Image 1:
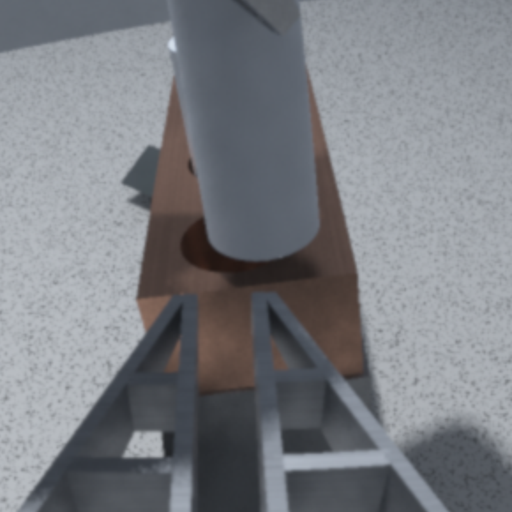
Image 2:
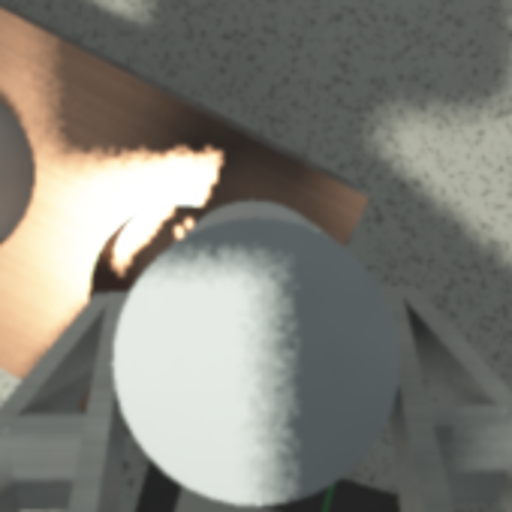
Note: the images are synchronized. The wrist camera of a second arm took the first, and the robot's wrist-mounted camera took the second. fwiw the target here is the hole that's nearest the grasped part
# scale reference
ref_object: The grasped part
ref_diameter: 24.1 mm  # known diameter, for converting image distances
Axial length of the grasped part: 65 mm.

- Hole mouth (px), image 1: (236, 237)
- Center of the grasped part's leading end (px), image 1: (264, 230)
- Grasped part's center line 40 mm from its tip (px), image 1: (241, 56)
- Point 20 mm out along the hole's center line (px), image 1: (223, 162)
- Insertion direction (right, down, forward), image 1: [0.16, 0.84, 0.52]
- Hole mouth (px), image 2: (178, 293)
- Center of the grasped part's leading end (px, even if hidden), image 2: (253, 285)
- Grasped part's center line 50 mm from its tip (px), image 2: (255, 336)
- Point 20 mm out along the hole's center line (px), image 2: (167, 312)
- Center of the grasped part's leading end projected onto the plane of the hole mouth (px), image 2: (253, 279)
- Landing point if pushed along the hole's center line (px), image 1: (267, 256)
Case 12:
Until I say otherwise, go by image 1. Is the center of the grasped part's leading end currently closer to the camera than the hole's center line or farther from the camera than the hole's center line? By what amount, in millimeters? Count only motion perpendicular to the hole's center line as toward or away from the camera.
Closer, 9 mm
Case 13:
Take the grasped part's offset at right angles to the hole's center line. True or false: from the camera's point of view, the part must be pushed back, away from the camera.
True
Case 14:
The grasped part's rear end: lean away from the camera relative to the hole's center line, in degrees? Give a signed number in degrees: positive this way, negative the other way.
0
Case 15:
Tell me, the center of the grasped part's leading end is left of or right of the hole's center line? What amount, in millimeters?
Right, 6 mm
